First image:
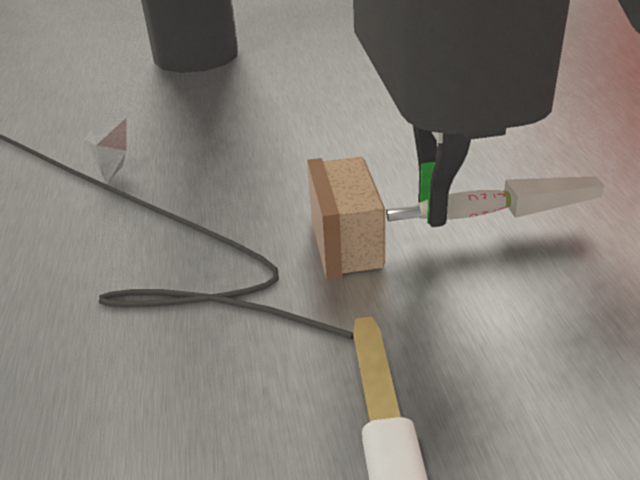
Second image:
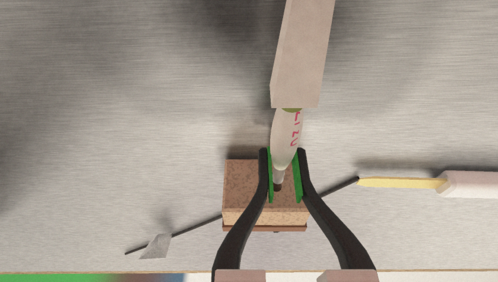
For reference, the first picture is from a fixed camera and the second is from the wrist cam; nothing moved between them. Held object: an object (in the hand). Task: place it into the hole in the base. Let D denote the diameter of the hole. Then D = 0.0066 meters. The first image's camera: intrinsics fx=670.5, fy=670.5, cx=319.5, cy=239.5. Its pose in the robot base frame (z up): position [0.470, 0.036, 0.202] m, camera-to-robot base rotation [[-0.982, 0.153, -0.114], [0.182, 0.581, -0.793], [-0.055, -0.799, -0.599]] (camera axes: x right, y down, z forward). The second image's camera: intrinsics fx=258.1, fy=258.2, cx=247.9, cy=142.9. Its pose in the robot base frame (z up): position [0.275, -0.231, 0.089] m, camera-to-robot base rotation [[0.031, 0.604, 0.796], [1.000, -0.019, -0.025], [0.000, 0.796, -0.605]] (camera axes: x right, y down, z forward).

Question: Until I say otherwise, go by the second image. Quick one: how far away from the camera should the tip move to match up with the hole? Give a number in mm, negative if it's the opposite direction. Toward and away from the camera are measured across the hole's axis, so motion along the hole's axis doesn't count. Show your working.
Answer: The second image: tip at (277, 179), hole at (276, 186)
The first image: tip at (387, 215), hole at (377, 212)
Let g be the gap along the axis, d the offset away from the second image's camera, and s the offset to the right in the second image
s ≈ 0.0 mm
In the second image it looks 3.8 mm out along the axis: 0.48 g + 0.88 d = 3.8
In the first image it looks 4.5 mm out along the axis: 0.98 g - 0.07 d + 0.16 s = 4.5
Solving: g = 4.7 mm, d = 1.7 mm
Answer: -1.7
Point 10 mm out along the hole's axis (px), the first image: (398, 210)
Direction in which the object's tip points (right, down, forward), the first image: [-0.99, 0.14, -0.09]
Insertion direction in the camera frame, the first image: [-0.99, 0.13, -0.09]
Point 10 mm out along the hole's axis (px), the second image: (277, 177)
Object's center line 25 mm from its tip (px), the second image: (282, 153)
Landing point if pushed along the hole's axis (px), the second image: (276, 183)
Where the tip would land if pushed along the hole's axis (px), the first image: (377, 216)
